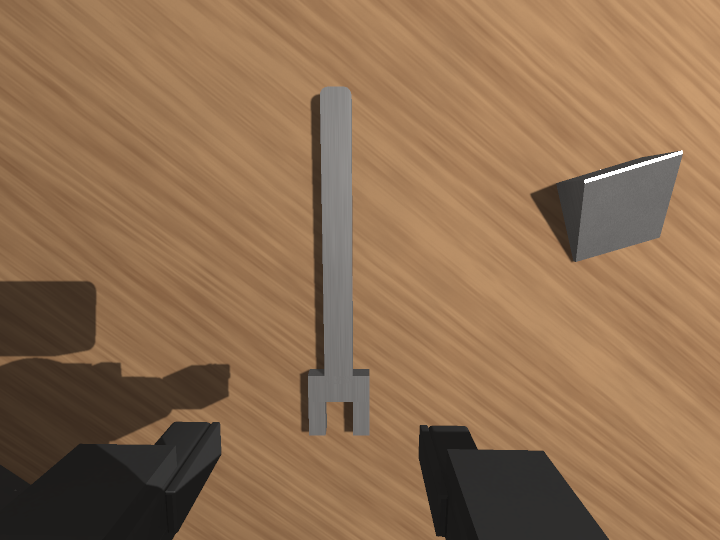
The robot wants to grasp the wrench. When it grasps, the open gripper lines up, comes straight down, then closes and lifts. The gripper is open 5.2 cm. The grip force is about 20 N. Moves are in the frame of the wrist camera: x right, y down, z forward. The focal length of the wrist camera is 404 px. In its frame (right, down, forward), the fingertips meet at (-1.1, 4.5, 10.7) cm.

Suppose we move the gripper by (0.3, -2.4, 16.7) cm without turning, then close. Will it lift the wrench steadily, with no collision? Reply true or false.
true

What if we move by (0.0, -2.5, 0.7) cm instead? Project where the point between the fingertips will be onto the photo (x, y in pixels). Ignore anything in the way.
(322, 338)

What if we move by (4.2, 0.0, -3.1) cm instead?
(529, 507)

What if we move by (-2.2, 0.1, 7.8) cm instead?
(288, 370)
